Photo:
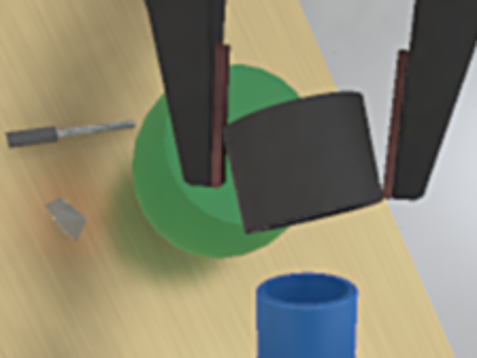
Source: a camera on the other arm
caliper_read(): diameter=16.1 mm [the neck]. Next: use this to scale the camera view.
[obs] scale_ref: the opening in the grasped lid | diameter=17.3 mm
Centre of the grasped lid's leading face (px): [313, 218]
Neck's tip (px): [306, 288]
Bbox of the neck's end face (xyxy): [255, 271, 358, 307]
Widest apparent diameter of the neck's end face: 103 px
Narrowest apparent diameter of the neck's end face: 36 px
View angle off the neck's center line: 70°
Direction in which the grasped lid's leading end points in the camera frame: [0.22, 0.97, 0.12]
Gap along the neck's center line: 10.0 mm
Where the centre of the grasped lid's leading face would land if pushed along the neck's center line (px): [312, 279]
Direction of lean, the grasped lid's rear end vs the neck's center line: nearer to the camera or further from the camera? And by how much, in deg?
Further, 18°
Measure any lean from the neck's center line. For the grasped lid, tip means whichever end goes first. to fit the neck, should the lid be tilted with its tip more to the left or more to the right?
left
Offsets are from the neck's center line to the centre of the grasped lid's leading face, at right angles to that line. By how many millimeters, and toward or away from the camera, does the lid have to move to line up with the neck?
4.2 mm toward the camera.
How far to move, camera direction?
4.2 mm toward the camera.
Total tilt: 22°
